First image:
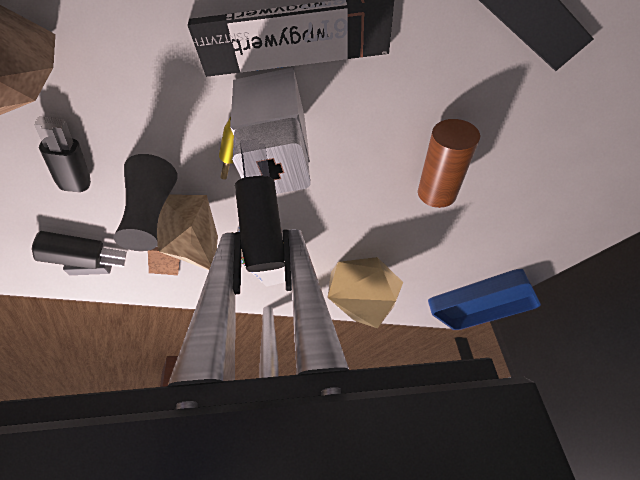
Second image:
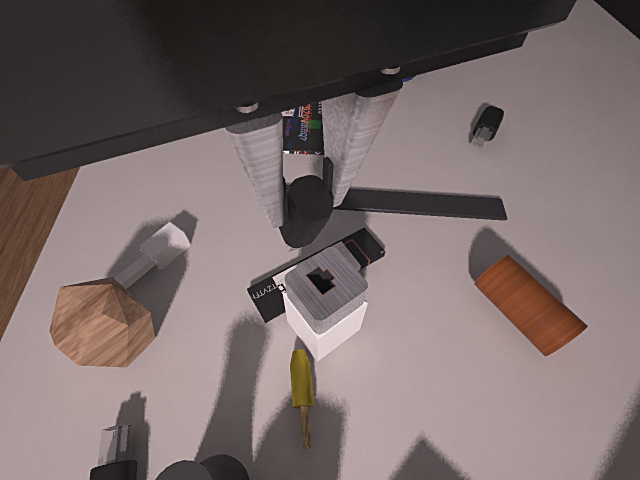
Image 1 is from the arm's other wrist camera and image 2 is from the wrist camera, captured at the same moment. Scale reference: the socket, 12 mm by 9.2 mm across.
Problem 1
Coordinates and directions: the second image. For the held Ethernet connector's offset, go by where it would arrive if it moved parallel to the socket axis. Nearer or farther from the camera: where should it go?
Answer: nearer
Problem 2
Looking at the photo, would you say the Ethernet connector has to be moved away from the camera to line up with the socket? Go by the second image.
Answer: No
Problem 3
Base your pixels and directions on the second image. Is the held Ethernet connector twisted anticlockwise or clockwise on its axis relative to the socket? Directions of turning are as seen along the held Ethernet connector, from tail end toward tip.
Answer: clockwise
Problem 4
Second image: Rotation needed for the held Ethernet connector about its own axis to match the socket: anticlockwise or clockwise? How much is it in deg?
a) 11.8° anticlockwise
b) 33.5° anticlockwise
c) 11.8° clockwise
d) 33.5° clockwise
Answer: a
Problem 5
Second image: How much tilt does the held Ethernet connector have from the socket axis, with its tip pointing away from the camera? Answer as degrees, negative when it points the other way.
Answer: +17.7
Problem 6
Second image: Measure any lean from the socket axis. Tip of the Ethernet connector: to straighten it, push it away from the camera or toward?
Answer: Toward
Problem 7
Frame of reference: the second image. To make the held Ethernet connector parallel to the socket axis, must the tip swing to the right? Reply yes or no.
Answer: yes
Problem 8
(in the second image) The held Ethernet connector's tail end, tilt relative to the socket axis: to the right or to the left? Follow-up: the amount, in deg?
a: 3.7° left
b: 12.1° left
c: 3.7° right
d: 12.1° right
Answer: d
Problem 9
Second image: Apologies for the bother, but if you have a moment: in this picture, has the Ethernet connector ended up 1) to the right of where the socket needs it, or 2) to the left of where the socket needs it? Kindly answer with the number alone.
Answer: 2
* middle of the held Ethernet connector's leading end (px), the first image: [250, 147]
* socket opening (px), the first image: [268, 170]
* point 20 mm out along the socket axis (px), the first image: [269, 205]
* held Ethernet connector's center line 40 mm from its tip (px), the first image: [263, 252]
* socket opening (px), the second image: [320, 280]
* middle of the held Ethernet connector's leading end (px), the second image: [290, 238]
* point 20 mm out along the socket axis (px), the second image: [321, 256]
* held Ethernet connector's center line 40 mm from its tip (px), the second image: [308, 203]
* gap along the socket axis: 9.1 mm
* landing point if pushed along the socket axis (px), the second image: [291, 249]
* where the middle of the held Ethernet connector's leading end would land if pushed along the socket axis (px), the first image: [250, 131]
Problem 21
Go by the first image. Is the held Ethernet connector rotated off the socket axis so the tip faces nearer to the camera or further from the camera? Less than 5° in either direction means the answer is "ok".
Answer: nearer
